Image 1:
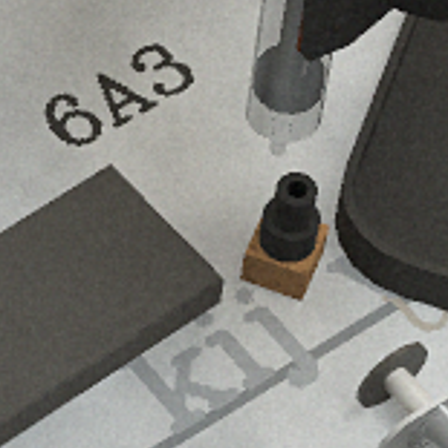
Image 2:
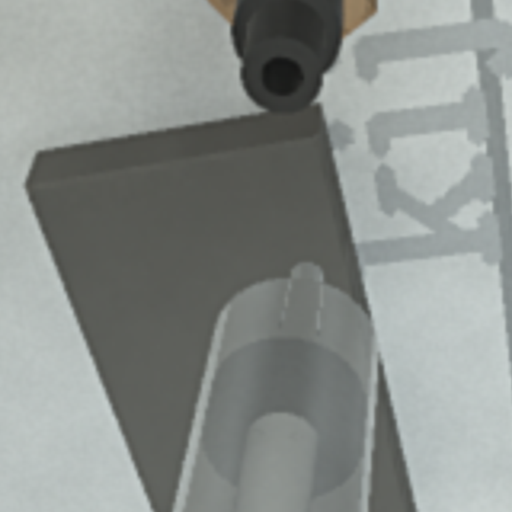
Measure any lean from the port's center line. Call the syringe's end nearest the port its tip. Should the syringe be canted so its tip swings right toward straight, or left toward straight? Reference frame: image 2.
Left

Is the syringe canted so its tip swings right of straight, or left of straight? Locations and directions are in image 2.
Right

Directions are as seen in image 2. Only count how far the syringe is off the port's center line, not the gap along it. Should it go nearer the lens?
Yes

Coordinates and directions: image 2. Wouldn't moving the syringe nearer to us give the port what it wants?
Yes

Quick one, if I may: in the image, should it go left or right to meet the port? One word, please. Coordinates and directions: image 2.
left

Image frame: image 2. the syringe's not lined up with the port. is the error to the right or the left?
to the right
